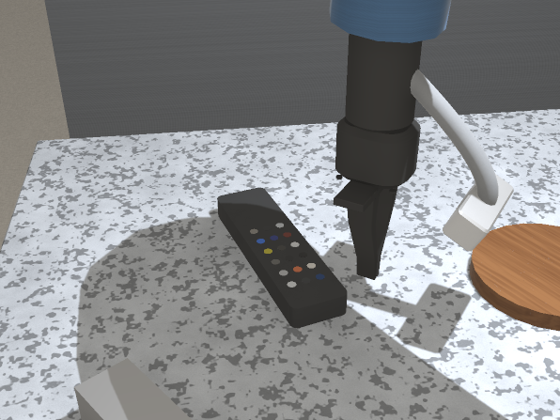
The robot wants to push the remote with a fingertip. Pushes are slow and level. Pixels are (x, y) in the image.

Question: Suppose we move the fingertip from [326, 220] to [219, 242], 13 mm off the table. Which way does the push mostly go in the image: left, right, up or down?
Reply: left

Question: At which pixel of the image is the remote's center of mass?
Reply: [276, 249]

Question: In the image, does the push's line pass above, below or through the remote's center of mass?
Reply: Above it

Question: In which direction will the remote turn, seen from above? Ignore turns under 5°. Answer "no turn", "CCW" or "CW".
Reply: CCW
